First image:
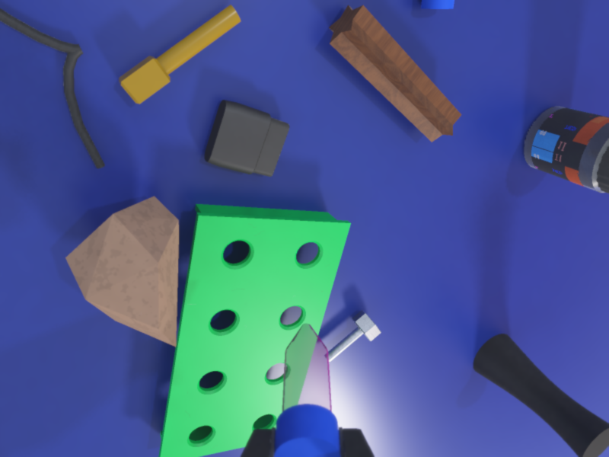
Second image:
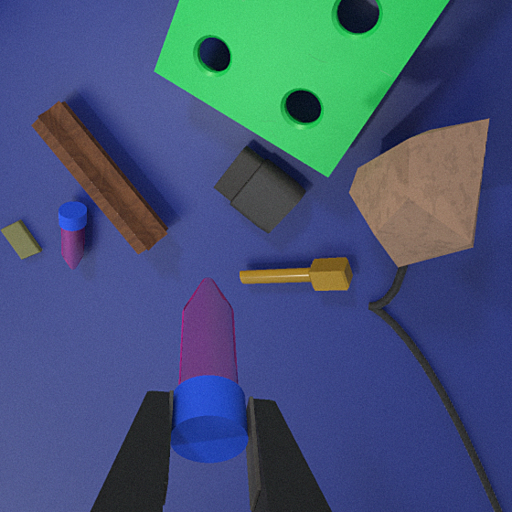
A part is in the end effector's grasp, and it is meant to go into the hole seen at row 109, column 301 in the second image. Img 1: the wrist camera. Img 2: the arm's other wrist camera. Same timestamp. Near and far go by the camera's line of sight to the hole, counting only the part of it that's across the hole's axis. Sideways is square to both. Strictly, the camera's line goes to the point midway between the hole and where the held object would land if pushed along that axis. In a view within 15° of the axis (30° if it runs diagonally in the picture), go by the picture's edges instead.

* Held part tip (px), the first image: (306, 327)
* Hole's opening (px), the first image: (237, 254)
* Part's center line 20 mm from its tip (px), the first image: (306, 375)
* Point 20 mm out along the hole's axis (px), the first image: (251, 274)
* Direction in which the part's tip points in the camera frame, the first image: [0.00, -0.50, 0.87]
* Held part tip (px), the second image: (207, 281)
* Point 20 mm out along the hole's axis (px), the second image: (285, 130)
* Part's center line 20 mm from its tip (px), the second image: (208, 340)
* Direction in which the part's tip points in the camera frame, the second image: [0.00, -0.50, 0.87]
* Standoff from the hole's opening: 83 mm
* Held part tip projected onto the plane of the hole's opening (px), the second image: (295, 151)
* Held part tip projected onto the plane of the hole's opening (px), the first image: (231, 222)

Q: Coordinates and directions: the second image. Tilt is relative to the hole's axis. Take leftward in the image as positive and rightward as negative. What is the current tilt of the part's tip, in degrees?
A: 25°

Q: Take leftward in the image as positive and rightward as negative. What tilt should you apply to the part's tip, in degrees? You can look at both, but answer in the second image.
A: -25°

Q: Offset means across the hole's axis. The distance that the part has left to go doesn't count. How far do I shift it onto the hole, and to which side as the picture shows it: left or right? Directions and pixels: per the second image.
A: 1 mm to the right

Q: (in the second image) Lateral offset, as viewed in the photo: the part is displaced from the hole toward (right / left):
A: Left

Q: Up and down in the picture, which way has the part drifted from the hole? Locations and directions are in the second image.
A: Down
